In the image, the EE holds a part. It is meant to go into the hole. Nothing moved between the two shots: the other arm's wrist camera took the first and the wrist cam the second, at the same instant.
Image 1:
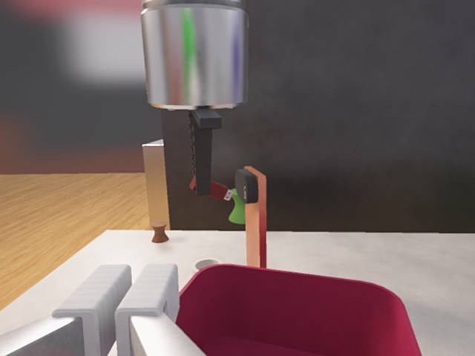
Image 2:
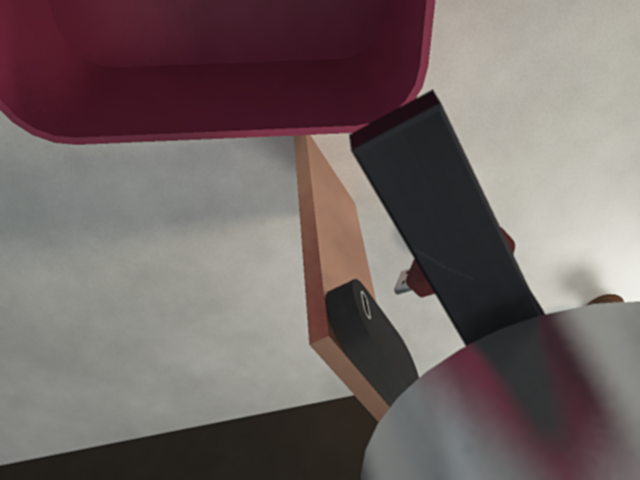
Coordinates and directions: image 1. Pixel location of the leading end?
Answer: [230, 195]
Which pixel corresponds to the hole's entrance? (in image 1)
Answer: [244, 192]
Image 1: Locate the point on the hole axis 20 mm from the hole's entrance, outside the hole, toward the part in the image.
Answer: [219, 194]
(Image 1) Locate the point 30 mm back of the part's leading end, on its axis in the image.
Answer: [198, 183]
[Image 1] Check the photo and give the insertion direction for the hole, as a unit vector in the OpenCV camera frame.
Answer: [0.98, -0.07, 0.17]
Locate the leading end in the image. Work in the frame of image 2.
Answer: [399, 282]
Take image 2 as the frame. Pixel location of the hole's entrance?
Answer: [365, 304]
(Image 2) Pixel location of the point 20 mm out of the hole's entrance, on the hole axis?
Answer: [430, 275]
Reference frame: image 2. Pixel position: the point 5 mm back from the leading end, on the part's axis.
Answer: [412, 278]
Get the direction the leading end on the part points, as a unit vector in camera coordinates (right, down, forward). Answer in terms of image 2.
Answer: [-0.60, 0.29, 0.74]
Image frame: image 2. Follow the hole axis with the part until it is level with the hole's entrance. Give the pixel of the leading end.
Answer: [363, 299]
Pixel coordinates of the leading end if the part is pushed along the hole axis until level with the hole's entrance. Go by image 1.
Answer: [245, 194]
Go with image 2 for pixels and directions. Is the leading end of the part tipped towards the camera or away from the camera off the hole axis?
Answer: Away
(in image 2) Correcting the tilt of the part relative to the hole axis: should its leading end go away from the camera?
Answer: No
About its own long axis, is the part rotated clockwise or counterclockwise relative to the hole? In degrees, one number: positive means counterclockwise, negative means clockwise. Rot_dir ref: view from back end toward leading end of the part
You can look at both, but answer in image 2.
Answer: -8
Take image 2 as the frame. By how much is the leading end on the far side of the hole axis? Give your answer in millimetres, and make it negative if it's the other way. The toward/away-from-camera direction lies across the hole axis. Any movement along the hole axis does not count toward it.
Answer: 1
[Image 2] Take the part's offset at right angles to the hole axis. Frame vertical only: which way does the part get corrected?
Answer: Toward the bottom
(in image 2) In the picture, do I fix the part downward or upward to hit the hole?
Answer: Fix it downward in the picture.
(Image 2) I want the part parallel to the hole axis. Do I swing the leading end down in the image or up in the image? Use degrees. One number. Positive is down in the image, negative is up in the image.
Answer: 5
